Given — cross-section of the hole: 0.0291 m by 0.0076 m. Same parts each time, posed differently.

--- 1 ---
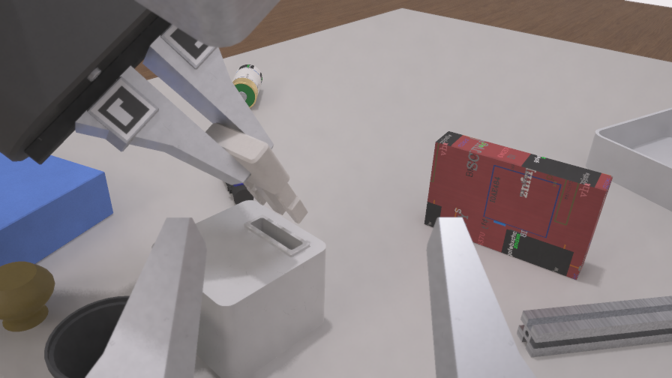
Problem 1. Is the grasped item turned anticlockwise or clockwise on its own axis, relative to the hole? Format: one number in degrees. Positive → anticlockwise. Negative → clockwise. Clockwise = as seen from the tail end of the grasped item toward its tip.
3

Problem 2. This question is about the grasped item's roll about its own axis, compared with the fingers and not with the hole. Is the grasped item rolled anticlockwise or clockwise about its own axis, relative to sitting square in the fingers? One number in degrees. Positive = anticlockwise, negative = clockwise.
0

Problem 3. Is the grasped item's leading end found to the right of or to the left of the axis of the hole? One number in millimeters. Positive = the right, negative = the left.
3.5

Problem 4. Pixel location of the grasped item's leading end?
x=283, y=207

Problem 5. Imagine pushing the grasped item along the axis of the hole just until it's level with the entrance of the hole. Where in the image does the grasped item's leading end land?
x=283, y=229

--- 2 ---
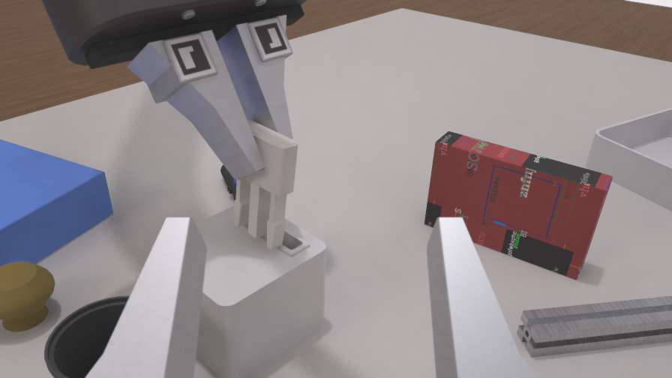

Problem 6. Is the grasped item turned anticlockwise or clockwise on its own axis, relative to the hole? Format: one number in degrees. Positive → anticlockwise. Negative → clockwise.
0

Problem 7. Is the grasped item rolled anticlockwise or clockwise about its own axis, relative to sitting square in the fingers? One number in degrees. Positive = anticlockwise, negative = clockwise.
0

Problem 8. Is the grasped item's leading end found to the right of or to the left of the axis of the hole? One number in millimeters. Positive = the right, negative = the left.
-8.2

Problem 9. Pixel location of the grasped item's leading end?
x=258, y=234

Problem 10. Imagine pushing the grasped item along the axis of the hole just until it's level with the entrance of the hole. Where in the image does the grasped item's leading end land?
x=258, y=237

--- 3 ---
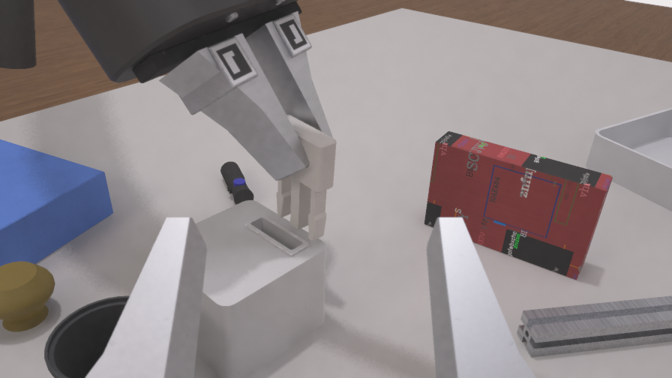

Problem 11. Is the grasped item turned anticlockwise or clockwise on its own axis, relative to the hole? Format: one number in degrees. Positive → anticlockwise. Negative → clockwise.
-4

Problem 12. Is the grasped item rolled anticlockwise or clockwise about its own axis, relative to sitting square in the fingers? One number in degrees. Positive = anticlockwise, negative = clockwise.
-21

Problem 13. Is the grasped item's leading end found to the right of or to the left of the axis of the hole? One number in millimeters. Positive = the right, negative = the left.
11.1

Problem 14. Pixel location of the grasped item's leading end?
x=300, y=225

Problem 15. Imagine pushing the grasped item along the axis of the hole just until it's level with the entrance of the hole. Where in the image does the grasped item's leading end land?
x=300, y=228
